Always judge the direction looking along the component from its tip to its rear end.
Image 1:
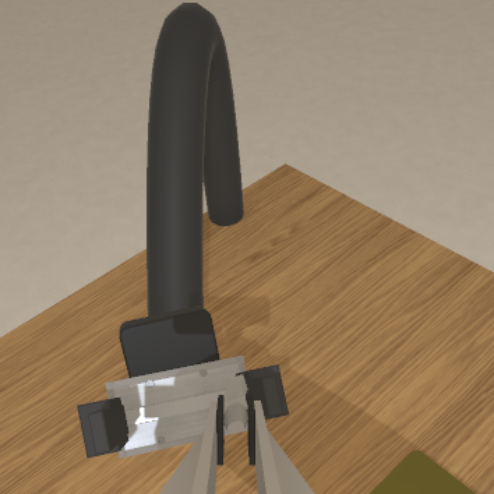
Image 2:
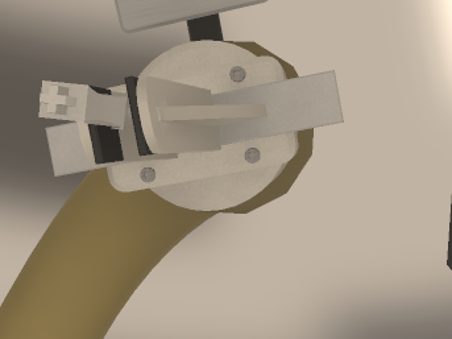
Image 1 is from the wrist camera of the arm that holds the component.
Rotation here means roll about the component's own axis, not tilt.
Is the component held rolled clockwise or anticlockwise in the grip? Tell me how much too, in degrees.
clockwise, 17°
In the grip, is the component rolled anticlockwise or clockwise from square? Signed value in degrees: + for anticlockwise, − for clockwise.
-17
